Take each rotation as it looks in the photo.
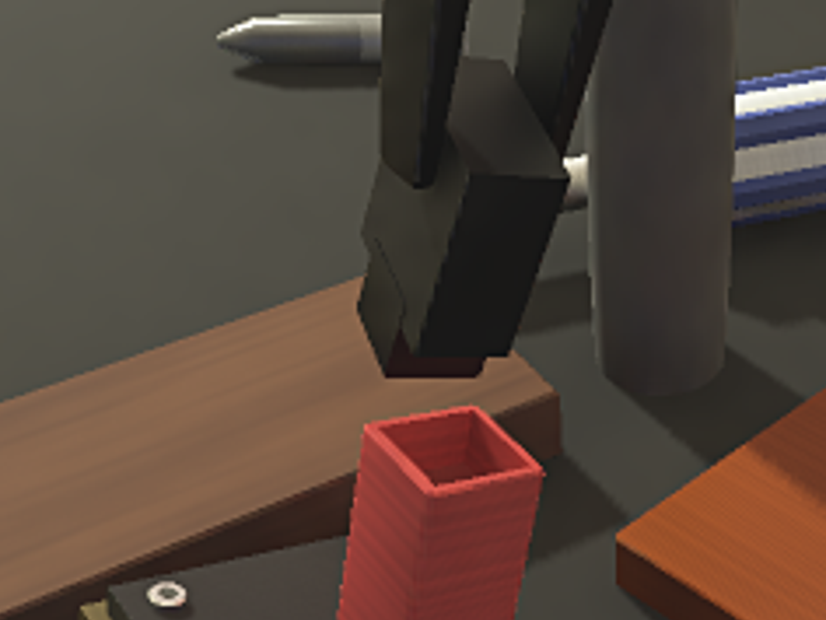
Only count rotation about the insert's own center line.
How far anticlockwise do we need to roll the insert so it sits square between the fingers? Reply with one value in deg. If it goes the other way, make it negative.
12
